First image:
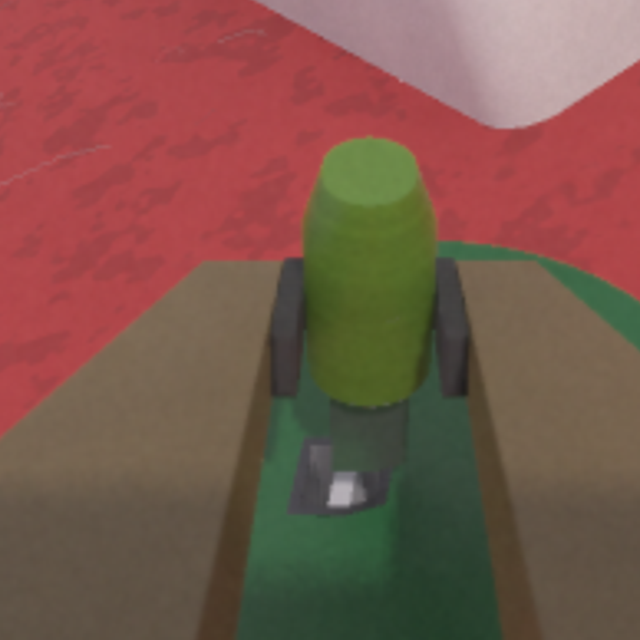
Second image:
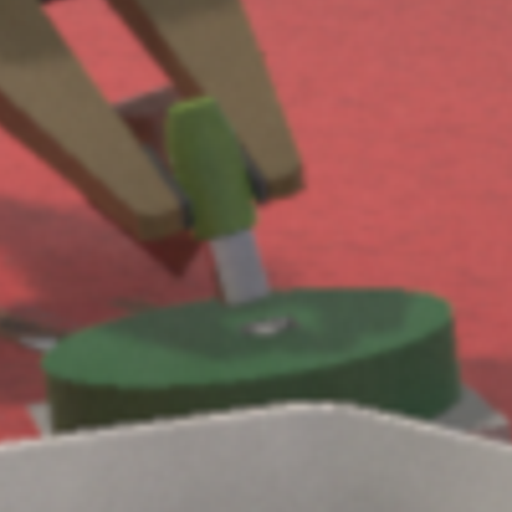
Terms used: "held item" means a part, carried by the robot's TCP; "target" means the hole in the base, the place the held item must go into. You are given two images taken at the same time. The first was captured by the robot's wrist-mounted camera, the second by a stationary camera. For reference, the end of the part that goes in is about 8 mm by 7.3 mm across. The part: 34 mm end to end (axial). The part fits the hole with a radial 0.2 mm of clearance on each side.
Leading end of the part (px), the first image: [369, 441]
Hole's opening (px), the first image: [342, 475]
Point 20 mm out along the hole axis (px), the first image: [315, 329]
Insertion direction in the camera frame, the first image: [0.12, 0.76, 0.64]
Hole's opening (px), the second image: [267, 326]
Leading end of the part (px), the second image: [244, 299]
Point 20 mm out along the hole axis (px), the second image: [252, 211]
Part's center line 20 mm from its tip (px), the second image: [213, 186]
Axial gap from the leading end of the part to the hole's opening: 5.2 mm
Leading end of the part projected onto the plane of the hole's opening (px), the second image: [247, 329]
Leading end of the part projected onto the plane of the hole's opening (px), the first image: [375, 477]

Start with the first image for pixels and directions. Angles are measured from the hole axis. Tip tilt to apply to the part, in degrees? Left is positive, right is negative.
-6°

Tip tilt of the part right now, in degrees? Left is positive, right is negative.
+6°

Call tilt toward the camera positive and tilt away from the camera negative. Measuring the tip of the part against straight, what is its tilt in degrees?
-5°

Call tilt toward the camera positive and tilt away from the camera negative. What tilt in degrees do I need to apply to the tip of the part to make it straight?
+5°

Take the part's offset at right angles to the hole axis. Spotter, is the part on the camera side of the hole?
Yes

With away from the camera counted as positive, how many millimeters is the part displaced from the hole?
-1.0 mm

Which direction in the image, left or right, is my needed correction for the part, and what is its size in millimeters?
Left, 3.2 mm

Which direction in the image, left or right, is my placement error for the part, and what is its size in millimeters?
Right, 3.2 mm

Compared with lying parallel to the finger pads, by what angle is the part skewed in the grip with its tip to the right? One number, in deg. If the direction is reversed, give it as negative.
0

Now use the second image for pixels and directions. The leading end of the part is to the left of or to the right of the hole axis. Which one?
Left

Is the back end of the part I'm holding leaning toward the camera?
No.

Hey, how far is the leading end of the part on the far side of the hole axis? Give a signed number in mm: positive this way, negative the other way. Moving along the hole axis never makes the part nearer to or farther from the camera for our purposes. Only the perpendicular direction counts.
-0.4

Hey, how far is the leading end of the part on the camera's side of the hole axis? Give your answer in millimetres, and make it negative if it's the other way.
0.4
